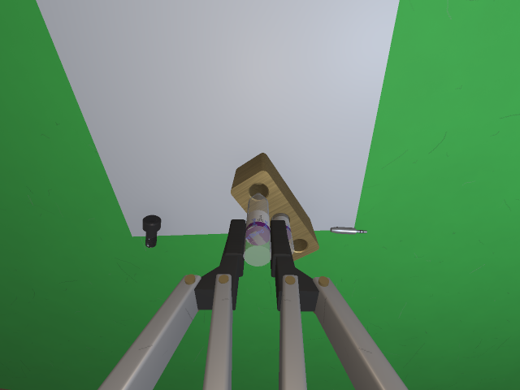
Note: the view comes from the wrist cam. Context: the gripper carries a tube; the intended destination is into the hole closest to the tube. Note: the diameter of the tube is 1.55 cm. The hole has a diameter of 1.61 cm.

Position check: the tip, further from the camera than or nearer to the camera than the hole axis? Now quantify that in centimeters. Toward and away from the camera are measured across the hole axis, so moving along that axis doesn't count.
0.12 cm nearer

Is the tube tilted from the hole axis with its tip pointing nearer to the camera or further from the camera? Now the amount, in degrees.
0 degrees

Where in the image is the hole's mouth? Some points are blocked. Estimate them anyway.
(258, 192)

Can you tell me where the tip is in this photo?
(258, 194)

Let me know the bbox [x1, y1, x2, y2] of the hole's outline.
[249, 183, 268, 200]

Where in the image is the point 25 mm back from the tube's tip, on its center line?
(258, 211)

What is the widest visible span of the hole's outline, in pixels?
19

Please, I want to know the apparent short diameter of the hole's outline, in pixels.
17

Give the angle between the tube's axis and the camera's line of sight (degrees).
29

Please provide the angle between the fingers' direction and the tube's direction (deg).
0

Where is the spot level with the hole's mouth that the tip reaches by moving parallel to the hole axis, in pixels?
(258, 191)

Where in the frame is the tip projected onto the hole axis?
(258, 196)
